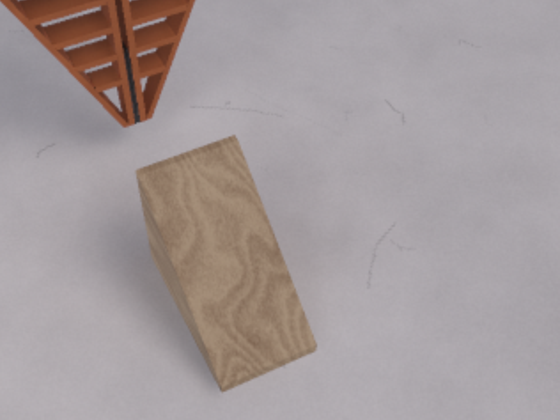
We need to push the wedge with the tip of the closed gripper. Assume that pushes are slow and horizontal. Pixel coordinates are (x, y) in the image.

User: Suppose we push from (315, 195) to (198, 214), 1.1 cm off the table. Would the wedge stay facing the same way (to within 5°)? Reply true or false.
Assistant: false
